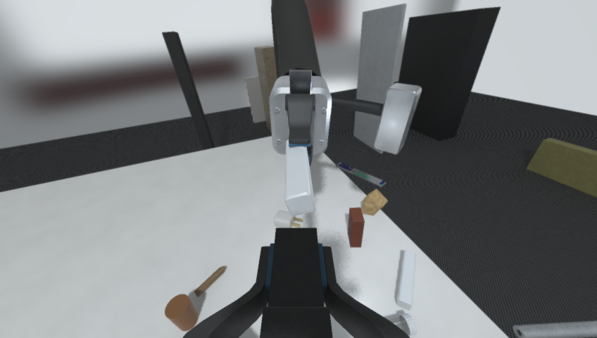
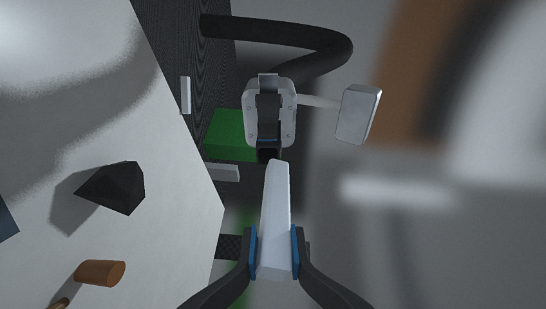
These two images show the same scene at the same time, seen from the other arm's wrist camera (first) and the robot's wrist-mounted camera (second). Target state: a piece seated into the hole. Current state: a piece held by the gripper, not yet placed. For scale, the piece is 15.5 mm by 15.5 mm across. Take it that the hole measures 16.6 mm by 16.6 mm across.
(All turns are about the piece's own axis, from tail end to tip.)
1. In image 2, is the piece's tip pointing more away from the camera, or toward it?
Away
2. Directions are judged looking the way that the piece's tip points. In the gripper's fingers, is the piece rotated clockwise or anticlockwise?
Clockwise
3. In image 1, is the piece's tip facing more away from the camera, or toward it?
Toward
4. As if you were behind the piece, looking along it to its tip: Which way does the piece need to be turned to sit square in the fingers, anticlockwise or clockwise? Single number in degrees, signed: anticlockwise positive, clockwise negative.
17
